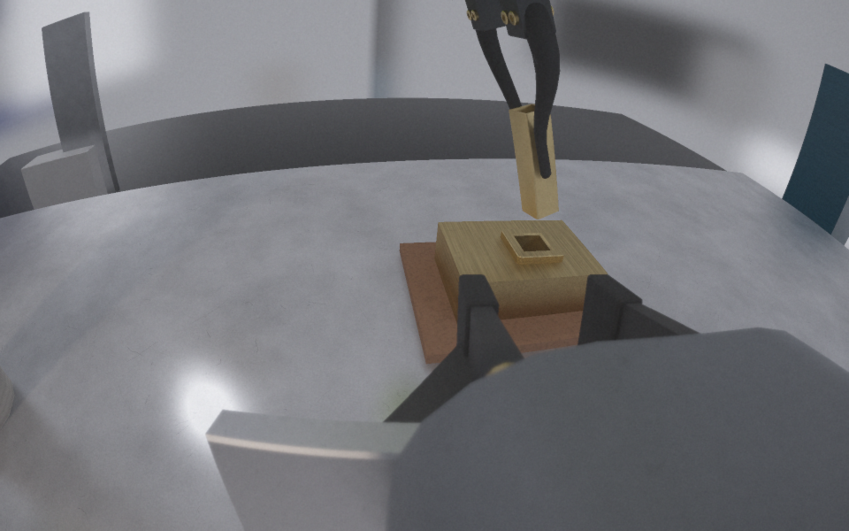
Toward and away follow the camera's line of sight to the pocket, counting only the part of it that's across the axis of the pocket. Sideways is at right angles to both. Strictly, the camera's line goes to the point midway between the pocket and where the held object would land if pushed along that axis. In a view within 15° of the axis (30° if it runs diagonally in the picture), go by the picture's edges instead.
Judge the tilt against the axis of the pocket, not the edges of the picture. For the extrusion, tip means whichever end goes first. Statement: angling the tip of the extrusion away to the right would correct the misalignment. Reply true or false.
false
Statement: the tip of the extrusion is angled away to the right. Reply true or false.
true
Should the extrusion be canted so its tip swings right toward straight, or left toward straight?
Left
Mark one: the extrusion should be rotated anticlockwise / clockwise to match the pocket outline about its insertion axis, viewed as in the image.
clockwise
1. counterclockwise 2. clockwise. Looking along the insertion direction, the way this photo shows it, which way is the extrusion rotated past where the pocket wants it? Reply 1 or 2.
1
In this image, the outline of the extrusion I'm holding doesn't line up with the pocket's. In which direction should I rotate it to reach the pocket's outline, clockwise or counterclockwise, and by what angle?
Clockwise, 12°.
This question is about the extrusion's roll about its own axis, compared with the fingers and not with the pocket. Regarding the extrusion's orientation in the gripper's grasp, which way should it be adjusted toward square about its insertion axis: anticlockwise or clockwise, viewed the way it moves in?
Clockwise
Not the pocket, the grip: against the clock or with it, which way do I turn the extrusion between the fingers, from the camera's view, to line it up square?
with
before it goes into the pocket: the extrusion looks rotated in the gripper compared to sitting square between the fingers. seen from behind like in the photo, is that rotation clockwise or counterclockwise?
counterclockwise
